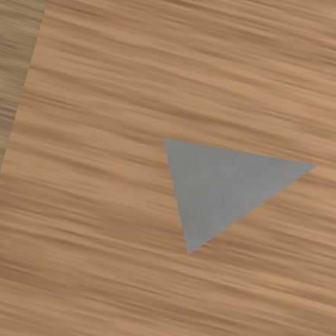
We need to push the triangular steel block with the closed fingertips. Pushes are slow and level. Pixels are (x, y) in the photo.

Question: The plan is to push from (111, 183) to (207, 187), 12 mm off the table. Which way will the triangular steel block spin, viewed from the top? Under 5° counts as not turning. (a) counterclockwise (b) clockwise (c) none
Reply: c
